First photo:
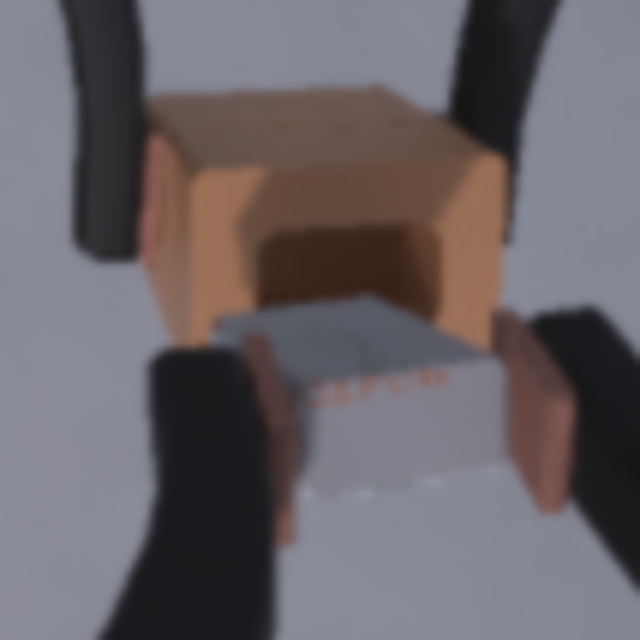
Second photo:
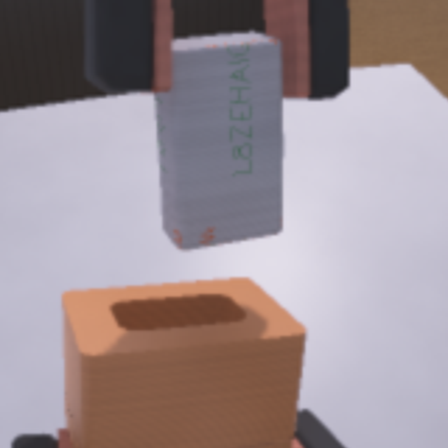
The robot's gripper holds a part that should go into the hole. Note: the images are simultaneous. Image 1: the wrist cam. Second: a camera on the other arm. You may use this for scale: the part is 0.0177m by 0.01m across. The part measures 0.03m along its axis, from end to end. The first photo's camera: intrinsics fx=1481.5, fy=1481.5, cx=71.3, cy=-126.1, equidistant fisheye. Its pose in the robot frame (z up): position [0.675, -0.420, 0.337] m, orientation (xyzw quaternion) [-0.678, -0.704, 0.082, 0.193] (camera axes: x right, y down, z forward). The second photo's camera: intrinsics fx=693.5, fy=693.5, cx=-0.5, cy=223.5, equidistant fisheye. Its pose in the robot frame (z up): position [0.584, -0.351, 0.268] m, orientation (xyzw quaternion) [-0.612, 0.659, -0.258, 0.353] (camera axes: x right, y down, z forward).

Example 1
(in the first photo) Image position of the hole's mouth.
(350, 283)
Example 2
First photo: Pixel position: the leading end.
(298, 354)
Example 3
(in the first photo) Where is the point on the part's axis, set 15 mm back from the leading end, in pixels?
(347, 388)
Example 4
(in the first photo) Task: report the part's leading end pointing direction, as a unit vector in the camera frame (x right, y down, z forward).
[-0.14, 0.11, 0.98]
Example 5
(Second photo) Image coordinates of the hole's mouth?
(177, 311)
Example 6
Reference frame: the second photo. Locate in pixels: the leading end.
(222, 231)
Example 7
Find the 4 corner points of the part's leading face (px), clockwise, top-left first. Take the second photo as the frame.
(159, 227), (260, 211), (286, 234), (178, 253)
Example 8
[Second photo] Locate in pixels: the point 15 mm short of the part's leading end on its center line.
(220, 138)
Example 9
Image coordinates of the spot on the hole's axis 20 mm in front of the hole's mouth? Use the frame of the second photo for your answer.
(179, 183)
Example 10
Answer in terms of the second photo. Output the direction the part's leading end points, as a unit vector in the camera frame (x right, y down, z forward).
[0.13, 0.91, 0.38]
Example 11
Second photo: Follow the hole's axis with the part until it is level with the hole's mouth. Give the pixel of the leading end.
(219, 299)
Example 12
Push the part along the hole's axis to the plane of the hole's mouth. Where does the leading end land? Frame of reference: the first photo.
(275, 317)
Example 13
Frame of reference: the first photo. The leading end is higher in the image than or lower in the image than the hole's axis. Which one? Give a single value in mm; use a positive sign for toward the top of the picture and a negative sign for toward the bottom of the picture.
-3.4
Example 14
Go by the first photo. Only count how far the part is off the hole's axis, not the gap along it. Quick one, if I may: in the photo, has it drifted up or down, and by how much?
Down, 3.4 mm
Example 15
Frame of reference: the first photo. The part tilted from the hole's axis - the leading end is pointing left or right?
Left
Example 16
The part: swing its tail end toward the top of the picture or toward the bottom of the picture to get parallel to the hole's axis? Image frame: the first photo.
Down
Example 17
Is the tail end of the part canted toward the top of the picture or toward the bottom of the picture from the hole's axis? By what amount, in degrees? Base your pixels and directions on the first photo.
8.3° up
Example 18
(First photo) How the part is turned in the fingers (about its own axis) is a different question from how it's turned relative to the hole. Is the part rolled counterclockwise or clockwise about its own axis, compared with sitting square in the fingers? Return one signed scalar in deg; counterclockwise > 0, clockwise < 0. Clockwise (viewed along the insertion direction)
0.5
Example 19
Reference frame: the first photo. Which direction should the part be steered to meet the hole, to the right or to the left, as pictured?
It should be steered to the right.
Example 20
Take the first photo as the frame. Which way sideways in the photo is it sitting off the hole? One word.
left
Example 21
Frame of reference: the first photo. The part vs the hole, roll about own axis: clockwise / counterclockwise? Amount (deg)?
2.1° counterclockwise
